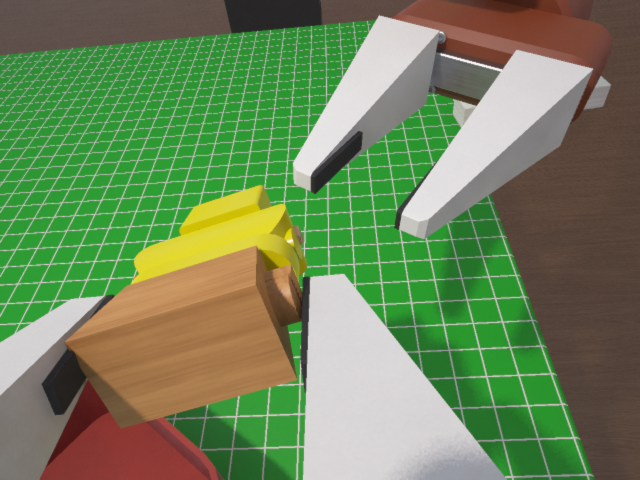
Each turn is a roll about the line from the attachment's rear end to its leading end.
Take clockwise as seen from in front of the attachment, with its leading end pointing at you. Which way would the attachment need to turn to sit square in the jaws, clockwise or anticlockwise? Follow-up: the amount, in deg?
Anticlockwise, 13°
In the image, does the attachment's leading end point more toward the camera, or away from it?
Away
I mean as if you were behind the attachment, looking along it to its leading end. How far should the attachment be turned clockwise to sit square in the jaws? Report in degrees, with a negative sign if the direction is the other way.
13
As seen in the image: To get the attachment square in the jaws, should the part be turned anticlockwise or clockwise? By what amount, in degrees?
Clockwise, 13°
